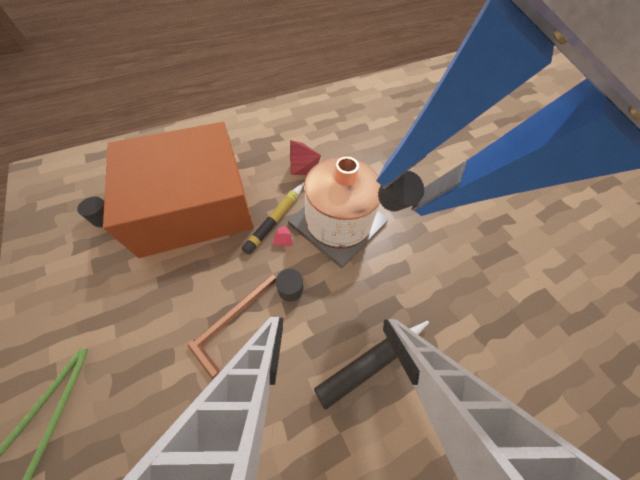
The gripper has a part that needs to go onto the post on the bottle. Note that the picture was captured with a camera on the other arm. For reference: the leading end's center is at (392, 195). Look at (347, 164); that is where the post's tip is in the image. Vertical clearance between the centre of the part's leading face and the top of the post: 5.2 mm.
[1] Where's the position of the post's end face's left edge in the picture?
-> (336, 162)
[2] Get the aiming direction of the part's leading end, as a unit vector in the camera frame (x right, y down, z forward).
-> [-0.25, 0.09, 0.96]
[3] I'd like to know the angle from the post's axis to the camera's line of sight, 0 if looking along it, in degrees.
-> 46
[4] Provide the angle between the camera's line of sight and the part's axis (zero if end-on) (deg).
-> 33
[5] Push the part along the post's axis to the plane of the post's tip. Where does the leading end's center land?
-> (390, 200)
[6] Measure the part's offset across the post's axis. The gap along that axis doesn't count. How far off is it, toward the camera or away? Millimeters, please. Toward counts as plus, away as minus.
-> +23.9 mm
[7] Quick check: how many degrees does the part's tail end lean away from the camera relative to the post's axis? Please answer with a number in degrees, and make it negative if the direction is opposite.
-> -20
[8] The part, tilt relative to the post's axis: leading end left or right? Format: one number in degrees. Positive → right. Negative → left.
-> -19
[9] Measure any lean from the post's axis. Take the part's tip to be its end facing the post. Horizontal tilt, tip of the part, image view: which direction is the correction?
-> Right
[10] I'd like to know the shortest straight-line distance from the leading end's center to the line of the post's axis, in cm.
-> 4.35
